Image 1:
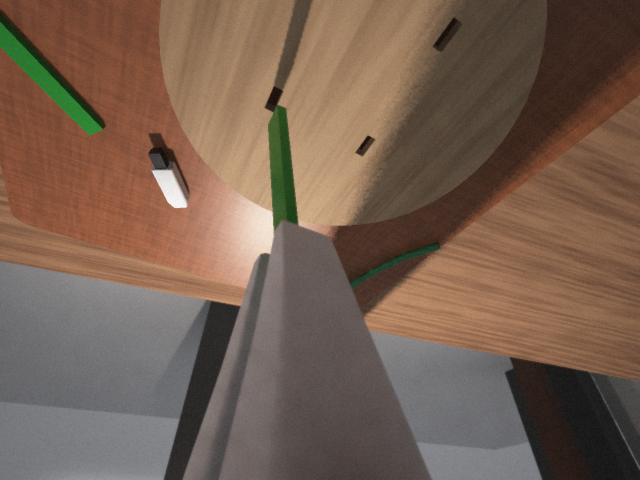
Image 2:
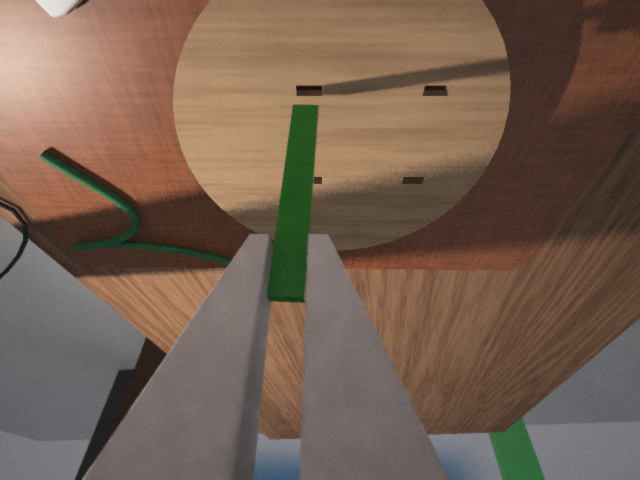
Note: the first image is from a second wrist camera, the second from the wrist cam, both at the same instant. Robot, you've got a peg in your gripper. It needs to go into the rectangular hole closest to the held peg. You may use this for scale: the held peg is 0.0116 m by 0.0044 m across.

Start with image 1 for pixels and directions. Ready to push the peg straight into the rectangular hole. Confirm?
Not yet. Swing the peg's rear end 10 deg to the left and 5 deg nearer to the camera, pivoting on its leading end. Shift the peg 3.0 mm to the left and 2.0 mm nearer to the camera. Then guide it straight in.
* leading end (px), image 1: [276, 116]
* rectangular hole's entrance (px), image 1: [273, 99]
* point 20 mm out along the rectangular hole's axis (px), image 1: [268, 120]
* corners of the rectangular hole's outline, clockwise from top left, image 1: [273, 85], [283, 91], [273, 112], [264, 107]
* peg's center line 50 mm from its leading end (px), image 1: [283, 196]
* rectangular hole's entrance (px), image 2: [309, 90]
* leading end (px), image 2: [305, 108]
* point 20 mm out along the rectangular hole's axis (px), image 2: [308, 111]
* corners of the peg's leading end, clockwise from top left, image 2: [292, 104], [318, 104], [318, 113], [293, 112]
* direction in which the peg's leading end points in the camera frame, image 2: [0.04, -0.85, 0.52]
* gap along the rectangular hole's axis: 10.9 mm
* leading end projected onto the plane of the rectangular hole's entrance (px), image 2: [306, 97]
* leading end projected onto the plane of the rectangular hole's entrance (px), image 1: [279, 105]
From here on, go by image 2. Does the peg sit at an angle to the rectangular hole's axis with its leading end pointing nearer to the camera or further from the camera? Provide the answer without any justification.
nearer
